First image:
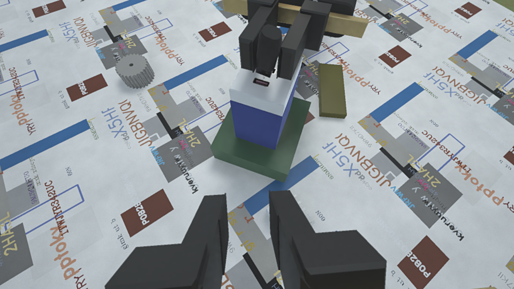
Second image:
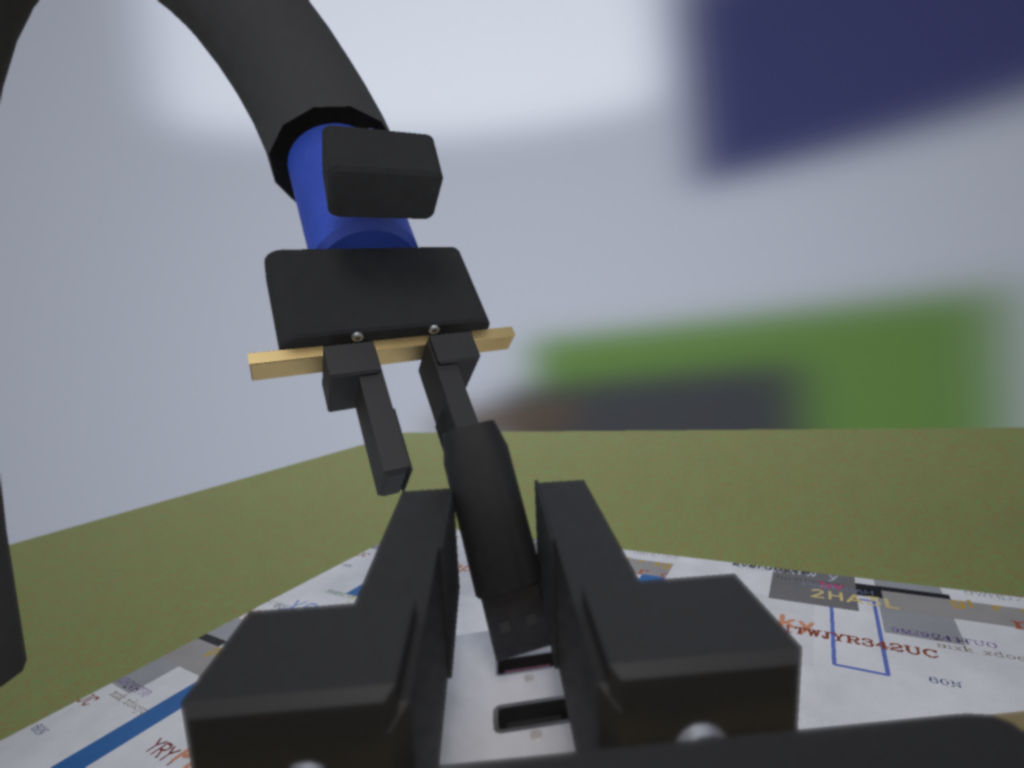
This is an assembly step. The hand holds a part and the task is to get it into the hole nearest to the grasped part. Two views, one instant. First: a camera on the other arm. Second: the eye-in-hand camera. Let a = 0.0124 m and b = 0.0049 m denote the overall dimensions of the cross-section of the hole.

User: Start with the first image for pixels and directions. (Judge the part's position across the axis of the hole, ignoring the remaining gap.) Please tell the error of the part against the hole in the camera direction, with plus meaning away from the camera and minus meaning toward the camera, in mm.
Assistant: +4.4 mm

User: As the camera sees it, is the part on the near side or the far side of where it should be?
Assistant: the far side

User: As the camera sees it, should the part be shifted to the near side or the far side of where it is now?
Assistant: the near side

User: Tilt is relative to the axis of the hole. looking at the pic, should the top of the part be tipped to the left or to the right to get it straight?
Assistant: left

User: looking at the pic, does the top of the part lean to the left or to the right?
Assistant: right

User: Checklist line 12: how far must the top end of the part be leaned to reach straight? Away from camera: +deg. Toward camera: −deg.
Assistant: 16°

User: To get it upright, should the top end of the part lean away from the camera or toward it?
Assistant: away

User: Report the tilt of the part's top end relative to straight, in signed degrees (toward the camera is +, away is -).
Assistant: +16°

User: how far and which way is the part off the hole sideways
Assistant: 1.4 mm right

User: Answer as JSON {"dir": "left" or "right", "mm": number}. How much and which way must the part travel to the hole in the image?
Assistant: {"dir": "left", "mm": 1.4}
